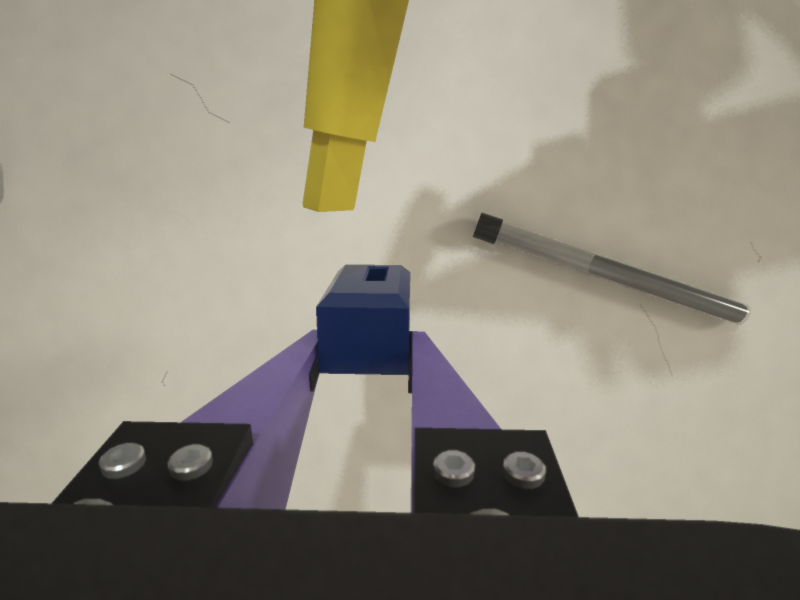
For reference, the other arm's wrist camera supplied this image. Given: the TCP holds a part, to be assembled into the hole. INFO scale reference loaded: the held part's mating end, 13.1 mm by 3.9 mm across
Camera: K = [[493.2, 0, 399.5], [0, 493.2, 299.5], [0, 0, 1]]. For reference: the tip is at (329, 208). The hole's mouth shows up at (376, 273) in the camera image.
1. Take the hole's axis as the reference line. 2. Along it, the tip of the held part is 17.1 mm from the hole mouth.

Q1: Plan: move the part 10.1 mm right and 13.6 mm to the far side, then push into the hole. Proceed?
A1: Not yet. Tilt the part's rear end 11 deg left and 2 deg to the far side, pivoting on its tip. Roll it 26 deg counterclockwise, as seen from its rear end. Then make that move, and guide it straight in.

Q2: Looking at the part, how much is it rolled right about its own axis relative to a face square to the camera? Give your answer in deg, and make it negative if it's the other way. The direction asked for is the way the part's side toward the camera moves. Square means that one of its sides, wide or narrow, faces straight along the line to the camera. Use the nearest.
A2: -34

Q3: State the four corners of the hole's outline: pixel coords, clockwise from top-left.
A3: (369, 266), (386, 266), (383, 280), (364, 280)

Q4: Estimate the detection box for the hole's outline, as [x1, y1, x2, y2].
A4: [364, 266, 386, 280]

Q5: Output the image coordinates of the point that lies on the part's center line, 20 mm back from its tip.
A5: (346, 106)

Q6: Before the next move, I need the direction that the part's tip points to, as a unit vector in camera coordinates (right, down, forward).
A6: [-0.21, 0.93, 0.31]

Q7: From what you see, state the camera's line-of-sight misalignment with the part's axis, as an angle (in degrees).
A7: 81

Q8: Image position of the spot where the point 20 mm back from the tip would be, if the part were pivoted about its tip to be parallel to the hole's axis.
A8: (325, 103)

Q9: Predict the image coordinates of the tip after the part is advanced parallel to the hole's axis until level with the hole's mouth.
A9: (332, 289)

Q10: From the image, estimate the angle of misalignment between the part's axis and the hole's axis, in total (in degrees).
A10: 11
